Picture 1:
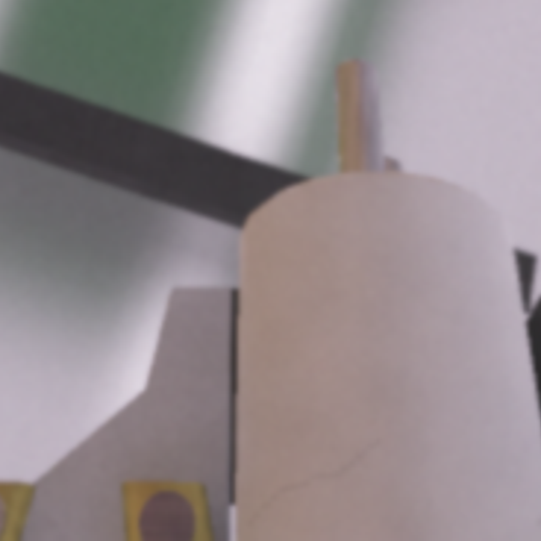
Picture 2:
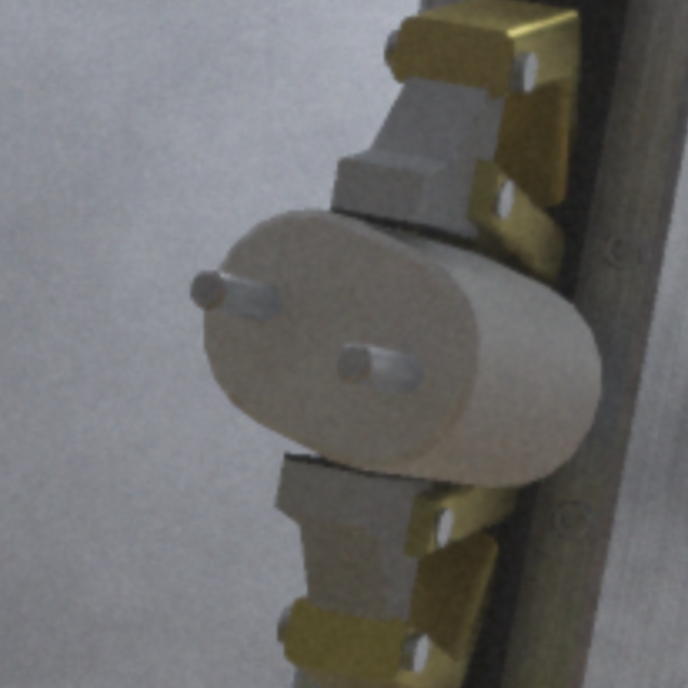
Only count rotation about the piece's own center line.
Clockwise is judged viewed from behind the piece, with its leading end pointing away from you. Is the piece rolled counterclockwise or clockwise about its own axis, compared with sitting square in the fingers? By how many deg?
Counterclockwise, 14 deg
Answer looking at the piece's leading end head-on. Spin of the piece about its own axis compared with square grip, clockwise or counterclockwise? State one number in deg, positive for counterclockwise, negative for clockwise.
-14
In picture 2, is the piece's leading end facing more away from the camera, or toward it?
Toward
